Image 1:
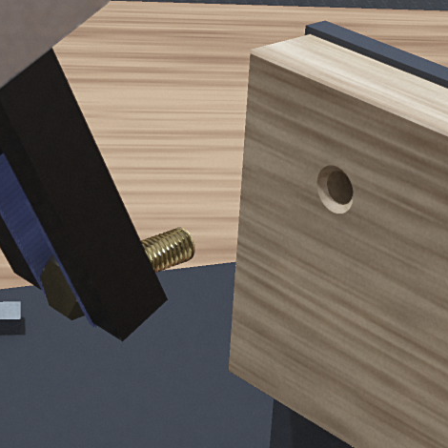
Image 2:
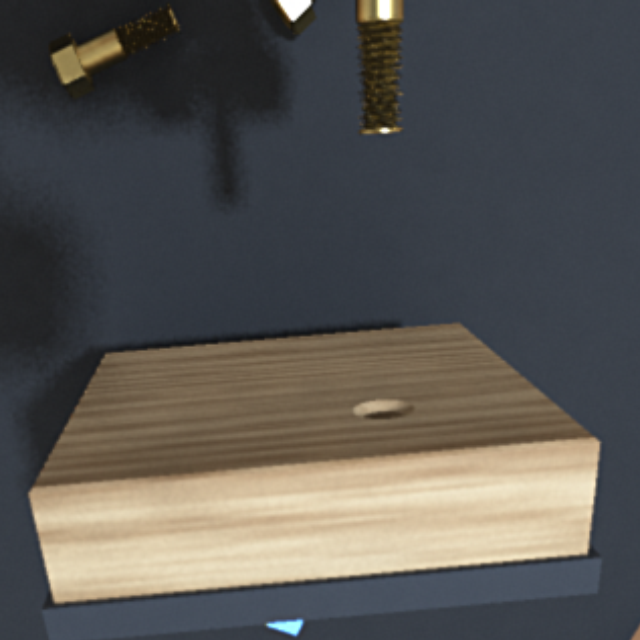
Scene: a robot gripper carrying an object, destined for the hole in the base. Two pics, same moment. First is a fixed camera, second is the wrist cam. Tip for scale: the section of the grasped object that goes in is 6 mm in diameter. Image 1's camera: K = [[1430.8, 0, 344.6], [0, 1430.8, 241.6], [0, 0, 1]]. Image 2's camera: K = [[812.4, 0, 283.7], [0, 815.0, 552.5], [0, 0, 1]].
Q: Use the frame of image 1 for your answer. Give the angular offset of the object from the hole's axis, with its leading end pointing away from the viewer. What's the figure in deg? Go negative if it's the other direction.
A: 0

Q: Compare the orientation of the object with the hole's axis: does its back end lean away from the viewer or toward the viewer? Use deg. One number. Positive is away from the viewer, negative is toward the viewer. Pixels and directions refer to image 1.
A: 0

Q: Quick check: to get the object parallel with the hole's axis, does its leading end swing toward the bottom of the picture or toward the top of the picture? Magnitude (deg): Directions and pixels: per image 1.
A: 0°

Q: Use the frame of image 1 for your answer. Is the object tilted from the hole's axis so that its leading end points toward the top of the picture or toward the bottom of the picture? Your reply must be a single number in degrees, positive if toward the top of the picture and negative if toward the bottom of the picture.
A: 0

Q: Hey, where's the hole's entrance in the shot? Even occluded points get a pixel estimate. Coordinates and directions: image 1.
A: (335,189)

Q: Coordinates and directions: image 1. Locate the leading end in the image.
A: (184,243)

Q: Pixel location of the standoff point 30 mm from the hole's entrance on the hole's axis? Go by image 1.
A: (216,232)

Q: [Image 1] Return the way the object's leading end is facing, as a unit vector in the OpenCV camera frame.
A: [0.68, -0.27, 0.68]

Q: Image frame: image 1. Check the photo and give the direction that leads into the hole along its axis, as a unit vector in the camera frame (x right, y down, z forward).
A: [0.68, -0.27, 0.68]

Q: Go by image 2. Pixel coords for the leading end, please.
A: (380,132)

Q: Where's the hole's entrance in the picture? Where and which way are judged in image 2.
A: (383,409)

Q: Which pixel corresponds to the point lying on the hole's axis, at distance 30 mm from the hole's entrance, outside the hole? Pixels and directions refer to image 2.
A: (380,192)

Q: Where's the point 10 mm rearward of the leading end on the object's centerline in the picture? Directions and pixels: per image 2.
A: (379,42)

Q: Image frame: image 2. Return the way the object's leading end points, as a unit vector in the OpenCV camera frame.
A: [0.06, 0.88, 0.46]

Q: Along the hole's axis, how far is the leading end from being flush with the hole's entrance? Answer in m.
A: 0.0371 m

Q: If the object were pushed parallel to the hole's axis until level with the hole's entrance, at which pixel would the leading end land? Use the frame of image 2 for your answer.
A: (384,409)

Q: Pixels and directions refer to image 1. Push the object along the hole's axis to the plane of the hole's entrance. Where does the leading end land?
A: (334,189)
